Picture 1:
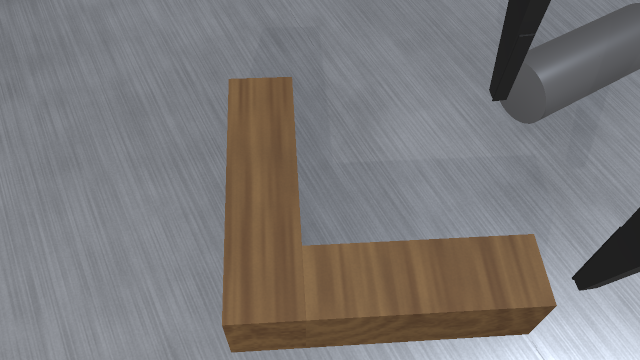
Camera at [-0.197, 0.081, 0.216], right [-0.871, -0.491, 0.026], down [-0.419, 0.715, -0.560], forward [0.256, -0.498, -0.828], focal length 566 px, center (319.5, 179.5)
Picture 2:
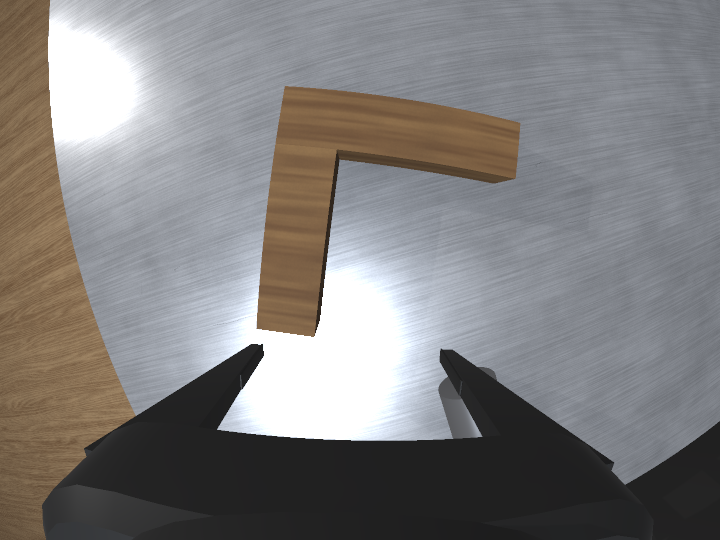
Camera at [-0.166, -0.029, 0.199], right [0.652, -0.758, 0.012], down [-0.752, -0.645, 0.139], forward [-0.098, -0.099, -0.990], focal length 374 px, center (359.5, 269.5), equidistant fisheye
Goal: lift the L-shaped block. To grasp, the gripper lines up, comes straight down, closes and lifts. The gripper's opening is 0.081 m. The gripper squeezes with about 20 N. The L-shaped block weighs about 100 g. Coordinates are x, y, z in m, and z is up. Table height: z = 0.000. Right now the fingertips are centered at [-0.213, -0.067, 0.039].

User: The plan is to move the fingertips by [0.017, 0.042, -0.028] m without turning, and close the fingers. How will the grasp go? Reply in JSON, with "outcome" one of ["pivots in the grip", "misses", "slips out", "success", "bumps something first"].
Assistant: {"outcome": "success"}

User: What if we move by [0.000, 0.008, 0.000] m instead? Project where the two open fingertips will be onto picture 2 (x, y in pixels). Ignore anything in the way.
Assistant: [251, 339] and [428, 345]

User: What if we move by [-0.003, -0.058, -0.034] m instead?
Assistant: [355, 395] and [491, 393]

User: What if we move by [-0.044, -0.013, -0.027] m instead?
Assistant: [249, 400] and [391, 407]

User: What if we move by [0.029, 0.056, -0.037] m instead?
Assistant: [233, 221] and [383, 224]

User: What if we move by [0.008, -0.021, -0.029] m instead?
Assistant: [315, 345] and [464, 347]

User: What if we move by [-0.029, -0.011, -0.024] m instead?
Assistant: [259, 384] and [407, 390]
